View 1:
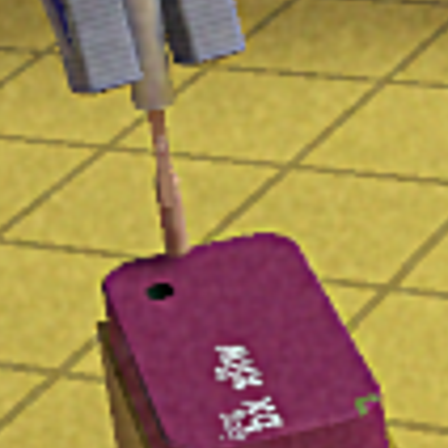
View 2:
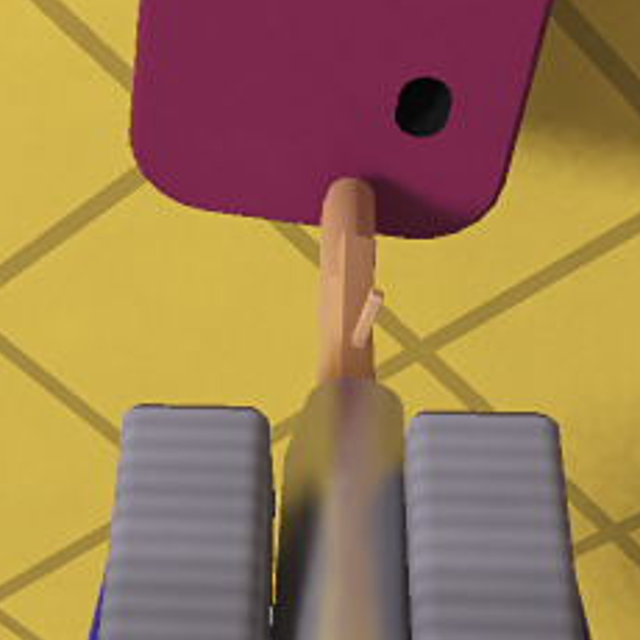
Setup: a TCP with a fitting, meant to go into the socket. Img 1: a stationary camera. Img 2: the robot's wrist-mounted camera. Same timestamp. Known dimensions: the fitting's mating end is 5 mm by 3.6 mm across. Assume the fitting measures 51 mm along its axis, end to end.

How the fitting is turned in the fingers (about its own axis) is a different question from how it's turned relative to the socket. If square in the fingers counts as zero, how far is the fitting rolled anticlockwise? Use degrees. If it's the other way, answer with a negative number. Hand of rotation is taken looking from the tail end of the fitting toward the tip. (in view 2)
-16.0
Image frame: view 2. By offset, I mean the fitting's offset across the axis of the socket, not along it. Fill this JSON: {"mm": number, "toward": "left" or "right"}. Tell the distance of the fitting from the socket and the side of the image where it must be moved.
{"mm": 5.9, "toward": "right"}
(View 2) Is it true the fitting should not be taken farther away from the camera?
Yes
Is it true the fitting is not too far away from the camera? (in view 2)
No
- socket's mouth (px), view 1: x=160, y=291
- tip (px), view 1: x=177, y=249
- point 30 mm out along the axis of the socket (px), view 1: x=129, y=101
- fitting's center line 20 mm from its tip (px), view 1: x=157, y=125
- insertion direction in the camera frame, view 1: [0.12, 0.93, 0.34]
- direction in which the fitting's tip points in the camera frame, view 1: [0.12, 0.93, 0.34]
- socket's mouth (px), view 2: x=423, y=107
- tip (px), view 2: x=348, y=202
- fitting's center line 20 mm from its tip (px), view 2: x=343, y=385
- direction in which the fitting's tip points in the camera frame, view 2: [0.10, -0.53, 0.84]
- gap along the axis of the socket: 2.1 mm
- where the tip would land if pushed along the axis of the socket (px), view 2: x=348, y=186
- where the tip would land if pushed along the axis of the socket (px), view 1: x=179, y=262
